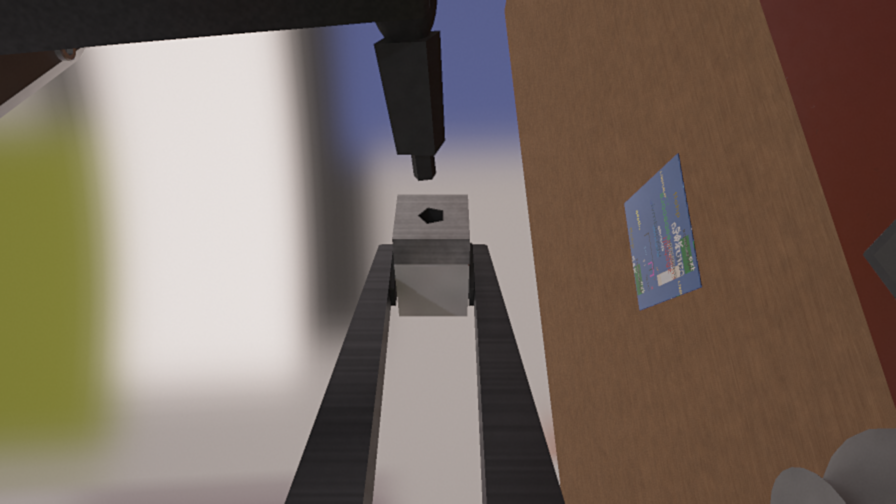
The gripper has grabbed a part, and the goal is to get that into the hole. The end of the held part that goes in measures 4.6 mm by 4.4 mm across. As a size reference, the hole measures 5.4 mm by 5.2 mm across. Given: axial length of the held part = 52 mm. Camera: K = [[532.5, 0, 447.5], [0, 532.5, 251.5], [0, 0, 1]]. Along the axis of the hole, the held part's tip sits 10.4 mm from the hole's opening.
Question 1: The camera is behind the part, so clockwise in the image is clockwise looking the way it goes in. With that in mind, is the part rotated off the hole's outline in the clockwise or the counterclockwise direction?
It's rotated off in the clockwise direction.

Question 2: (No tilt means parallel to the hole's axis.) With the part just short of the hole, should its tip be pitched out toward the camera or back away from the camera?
Back away from the camera

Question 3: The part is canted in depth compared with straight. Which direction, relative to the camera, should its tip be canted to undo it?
Away from the camera

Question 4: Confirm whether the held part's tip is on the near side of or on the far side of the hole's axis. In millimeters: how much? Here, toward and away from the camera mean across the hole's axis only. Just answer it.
0.8 mm to the near side

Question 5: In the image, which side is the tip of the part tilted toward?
Right

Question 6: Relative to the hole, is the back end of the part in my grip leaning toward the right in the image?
No

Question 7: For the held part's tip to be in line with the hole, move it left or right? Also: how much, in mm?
1.1 mm right

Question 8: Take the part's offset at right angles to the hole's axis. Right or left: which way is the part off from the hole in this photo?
It's off to the left.
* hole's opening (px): [431, 215]
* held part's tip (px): [425, 176]
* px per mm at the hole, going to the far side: 2.9
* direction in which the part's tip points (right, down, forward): [0.09, 0.84, 0.53]
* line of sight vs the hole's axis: 52.6°
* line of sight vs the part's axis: 66.2°
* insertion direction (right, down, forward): [0.00, 0.75, 0.66]
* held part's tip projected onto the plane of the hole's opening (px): [426, 217]
